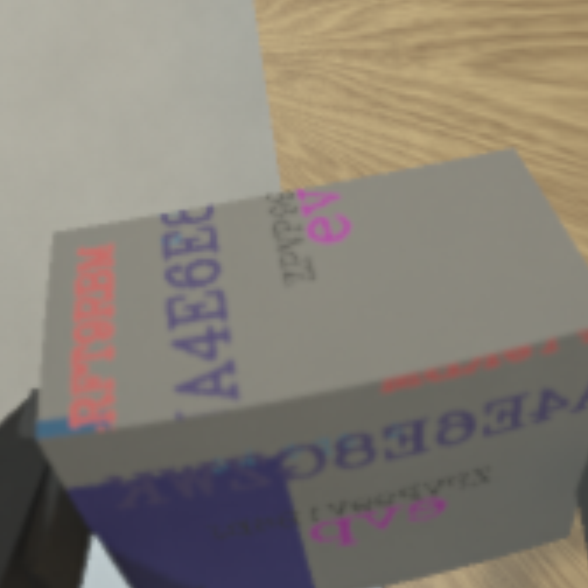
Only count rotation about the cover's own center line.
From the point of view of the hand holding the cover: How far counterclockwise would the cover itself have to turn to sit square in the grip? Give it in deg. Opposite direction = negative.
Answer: -4
